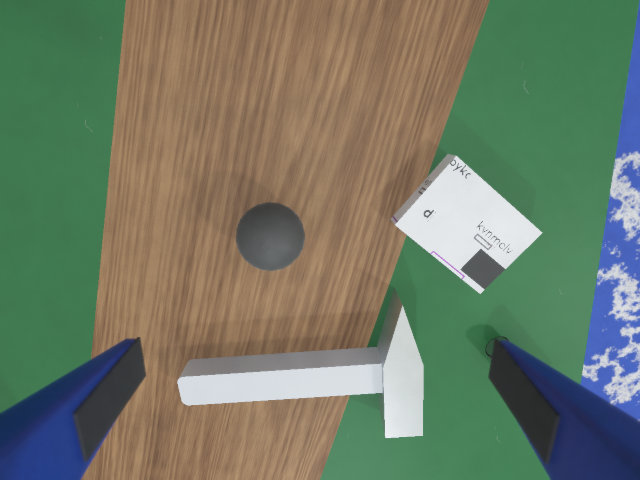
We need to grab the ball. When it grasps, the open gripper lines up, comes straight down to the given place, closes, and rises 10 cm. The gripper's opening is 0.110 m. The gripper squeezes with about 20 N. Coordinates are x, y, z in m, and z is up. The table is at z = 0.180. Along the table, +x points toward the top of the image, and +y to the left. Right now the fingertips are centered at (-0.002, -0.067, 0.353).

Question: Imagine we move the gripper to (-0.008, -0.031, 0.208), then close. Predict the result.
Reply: It's held firmly, and lifts cleanly.

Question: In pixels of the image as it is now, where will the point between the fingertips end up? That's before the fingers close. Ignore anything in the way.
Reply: (267, 238)

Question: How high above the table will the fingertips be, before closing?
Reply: 0.028 m
